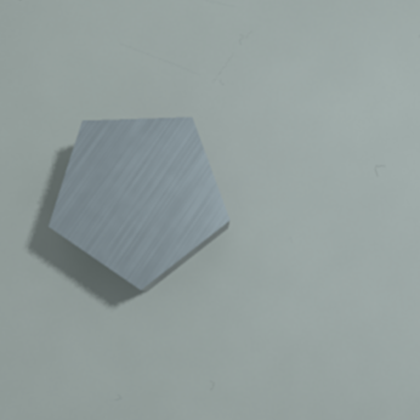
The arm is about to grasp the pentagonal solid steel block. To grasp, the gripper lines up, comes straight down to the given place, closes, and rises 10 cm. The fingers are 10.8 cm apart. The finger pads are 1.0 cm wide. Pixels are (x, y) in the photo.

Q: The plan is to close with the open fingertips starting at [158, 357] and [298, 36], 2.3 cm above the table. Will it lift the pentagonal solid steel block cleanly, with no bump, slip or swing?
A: No.
